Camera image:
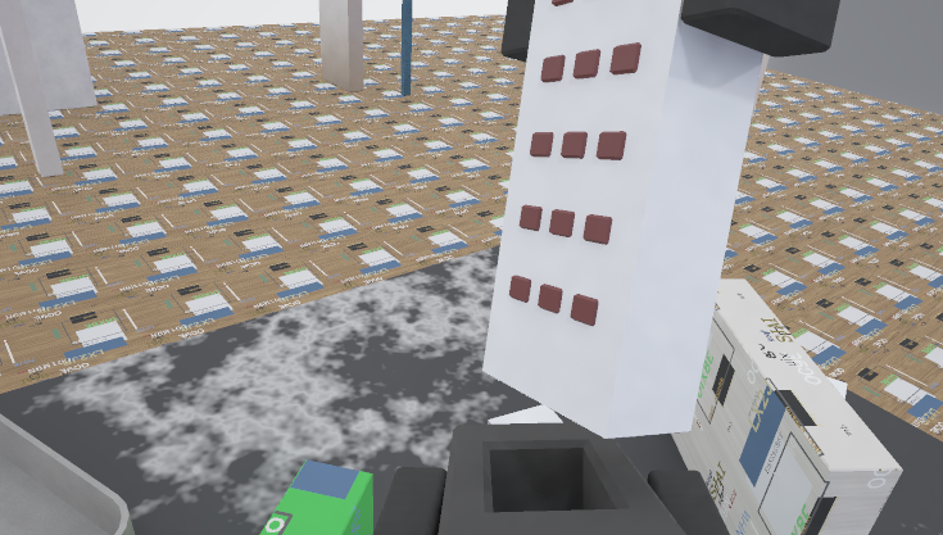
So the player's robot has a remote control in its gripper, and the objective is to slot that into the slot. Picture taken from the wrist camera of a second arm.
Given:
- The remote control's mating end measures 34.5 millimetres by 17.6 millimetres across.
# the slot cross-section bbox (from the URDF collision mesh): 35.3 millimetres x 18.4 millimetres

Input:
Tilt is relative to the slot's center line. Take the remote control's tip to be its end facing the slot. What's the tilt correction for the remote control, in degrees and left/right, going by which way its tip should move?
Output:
9° right
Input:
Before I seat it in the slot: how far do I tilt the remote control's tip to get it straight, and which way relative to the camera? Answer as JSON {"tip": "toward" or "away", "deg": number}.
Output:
{"tip": "toward", "deg": 4}
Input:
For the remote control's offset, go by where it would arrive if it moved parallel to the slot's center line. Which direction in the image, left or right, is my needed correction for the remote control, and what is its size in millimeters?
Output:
Left, 5.7 mm
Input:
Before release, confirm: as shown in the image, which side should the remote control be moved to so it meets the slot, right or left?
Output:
Left
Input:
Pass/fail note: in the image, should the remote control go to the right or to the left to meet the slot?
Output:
To the left
